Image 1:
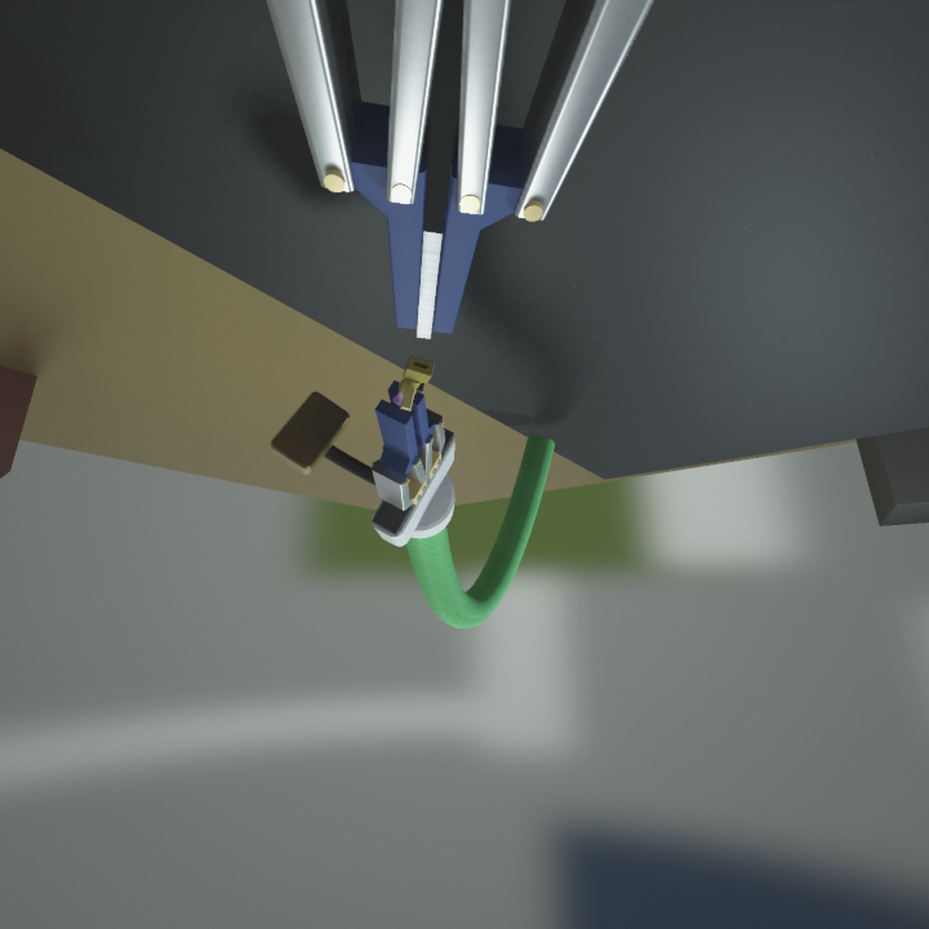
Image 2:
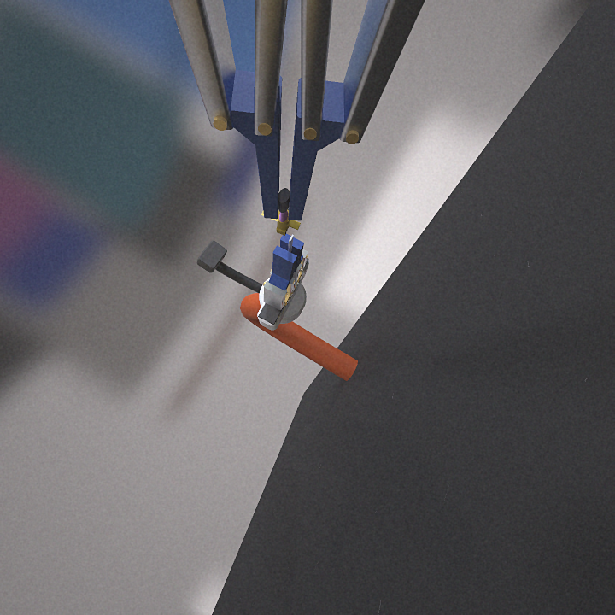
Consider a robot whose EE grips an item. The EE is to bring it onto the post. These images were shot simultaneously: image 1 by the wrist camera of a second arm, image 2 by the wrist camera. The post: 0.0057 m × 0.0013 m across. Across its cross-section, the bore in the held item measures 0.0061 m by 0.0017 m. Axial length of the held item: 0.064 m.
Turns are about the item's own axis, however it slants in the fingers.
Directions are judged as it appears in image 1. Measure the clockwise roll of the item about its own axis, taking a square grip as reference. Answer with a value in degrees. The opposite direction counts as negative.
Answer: -18
